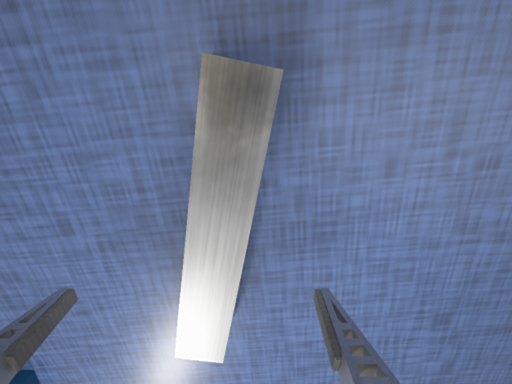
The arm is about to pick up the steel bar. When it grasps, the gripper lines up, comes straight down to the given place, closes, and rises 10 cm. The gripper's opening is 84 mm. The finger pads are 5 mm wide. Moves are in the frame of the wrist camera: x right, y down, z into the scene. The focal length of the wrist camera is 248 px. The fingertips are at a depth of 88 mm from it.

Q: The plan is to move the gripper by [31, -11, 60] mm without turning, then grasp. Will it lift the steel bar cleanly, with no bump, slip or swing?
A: No

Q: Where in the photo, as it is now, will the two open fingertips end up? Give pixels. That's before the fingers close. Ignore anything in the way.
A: [201, 233] and [342, 233]

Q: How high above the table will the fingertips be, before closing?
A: 4 mm
